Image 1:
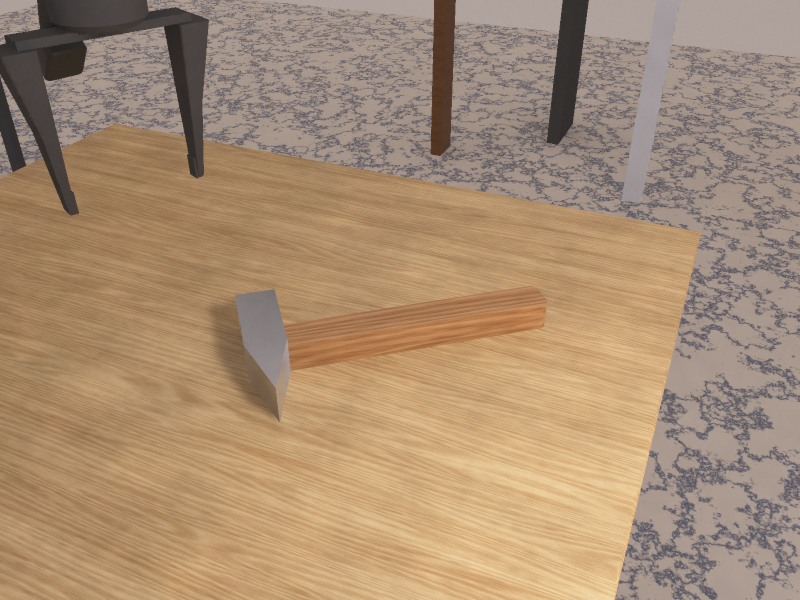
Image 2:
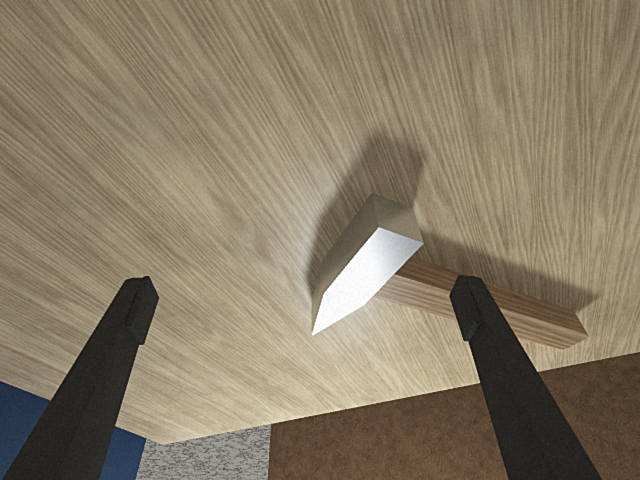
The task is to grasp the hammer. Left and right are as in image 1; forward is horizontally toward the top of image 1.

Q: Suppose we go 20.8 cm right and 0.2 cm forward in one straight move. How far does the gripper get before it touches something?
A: All the way
